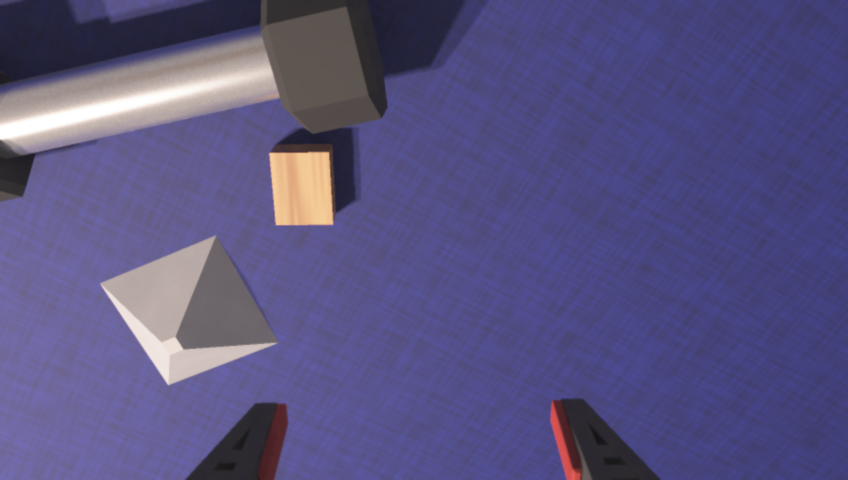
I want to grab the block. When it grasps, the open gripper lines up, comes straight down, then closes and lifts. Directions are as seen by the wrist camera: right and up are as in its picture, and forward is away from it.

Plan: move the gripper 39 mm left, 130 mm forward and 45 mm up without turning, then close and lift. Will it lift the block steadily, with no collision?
Yes.

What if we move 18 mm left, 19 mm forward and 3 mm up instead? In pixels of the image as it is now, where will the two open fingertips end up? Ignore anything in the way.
[224, 378] and [456, 375]

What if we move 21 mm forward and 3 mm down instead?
[304, 404] and [535, 401]

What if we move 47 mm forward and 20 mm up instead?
[320, 296] and [520, 294]

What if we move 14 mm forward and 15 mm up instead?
[299, 328] and [539, 325]

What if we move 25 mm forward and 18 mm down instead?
[307, 462] and [532, 459]

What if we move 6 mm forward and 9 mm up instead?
[293, 365] and [546, 361]

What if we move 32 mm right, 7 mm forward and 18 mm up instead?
[447, 317] and [698, 314]

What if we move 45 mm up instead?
[287, 189] and [550, 186]
